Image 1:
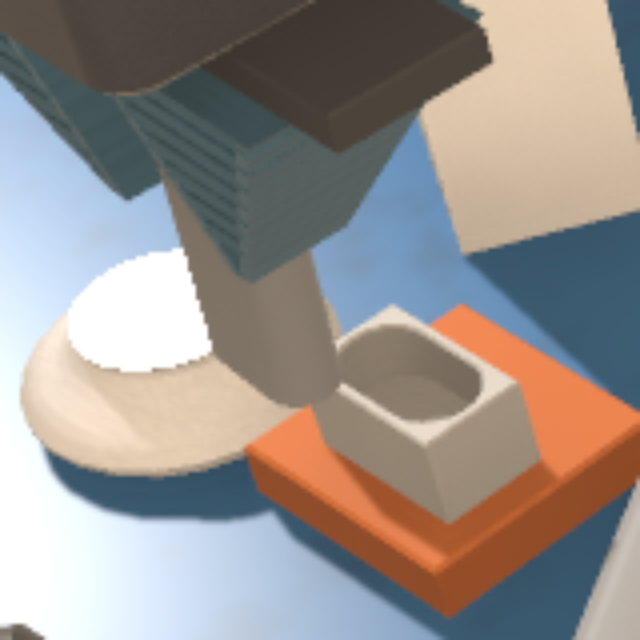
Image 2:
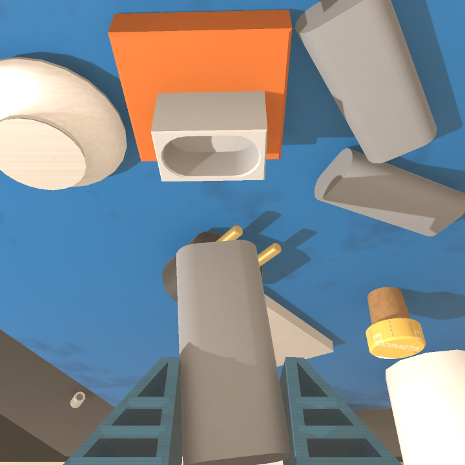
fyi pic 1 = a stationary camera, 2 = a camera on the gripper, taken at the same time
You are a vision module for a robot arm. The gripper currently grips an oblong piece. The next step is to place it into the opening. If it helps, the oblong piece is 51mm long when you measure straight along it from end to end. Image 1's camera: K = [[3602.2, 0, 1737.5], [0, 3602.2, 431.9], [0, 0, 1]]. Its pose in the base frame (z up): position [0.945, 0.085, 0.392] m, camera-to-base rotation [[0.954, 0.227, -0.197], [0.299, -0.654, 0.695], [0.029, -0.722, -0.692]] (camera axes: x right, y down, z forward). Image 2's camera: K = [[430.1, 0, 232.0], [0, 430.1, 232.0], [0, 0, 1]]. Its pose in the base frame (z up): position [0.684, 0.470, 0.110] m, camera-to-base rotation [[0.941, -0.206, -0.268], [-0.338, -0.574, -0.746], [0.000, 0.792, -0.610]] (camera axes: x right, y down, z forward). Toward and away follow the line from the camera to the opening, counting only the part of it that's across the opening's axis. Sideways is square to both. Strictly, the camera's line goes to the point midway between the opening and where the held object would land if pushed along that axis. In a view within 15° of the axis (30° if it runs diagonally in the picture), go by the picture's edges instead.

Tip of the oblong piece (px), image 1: [276, 359]
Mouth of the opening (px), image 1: [408, 372]
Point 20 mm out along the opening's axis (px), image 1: [376, 270]
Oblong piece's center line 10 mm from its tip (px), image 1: [263, 310]
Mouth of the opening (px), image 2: [211, 158]
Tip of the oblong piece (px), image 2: [216, 253]
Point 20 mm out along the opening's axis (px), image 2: [208, 218]
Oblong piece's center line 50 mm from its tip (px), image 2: [237, 459]
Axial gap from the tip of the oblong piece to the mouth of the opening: 1.68 cm
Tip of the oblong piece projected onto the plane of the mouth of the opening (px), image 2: [217, 206]
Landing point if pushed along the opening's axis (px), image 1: [306, 445]
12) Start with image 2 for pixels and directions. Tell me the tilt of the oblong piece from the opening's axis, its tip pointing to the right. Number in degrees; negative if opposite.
-6
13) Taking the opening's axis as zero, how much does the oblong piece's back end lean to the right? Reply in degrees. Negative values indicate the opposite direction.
6
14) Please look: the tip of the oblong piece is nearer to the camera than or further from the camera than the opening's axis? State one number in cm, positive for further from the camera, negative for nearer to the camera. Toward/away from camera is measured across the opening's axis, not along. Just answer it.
1.88
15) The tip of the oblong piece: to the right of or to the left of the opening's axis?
Right
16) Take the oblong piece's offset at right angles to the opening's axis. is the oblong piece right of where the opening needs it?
yes
